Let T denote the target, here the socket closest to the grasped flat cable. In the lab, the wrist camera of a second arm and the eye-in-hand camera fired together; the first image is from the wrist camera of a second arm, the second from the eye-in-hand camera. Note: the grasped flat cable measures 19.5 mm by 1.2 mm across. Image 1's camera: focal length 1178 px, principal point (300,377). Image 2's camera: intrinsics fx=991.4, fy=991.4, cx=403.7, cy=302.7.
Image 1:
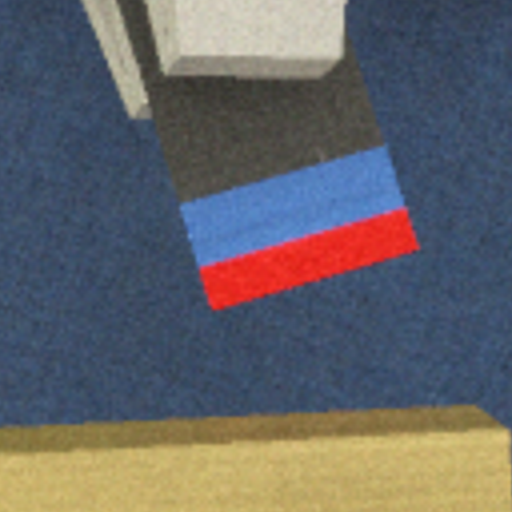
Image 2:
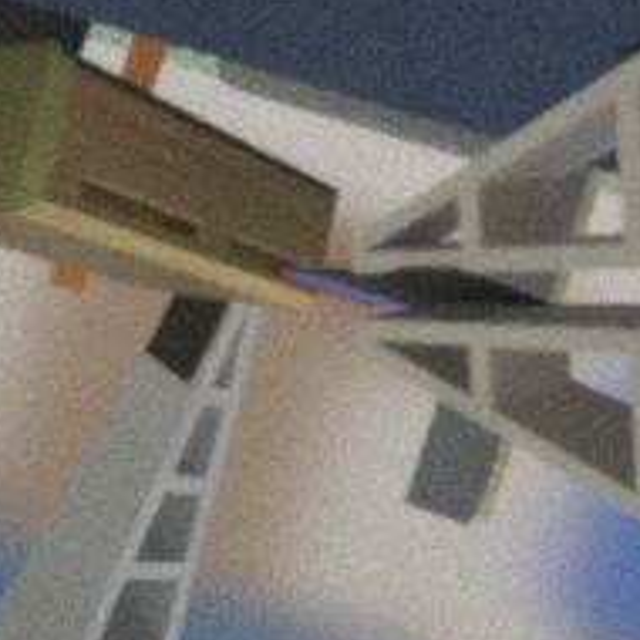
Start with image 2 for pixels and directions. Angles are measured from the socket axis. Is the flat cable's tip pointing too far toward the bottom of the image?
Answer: Yes
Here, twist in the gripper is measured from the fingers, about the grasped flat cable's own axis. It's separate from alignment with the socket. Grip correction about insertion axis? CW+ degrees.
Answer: -21.2°
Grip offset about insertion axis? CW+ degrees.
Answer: +21.2°
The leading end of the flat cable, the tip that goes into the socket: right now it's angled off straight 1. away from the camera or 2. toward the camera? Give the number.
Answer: 1
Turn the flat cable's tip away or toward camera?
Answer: toward
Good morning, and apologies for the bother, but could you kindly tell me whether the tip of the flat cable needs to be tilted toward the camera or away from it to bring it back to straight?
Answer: Toward
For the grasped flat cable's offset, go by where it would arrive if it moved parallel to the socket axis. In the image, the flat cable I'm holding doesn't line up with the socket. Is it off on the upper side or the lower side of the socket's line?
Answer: lower
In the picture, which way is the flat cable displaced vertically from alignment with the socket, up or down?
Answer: Down
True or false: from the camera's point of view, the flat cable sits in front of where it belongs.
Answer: True
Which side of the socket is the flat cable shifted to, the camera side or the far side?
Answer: The camera side, 2.4 mm.
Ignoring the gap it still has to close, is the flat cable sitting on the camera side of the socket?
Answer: Yes
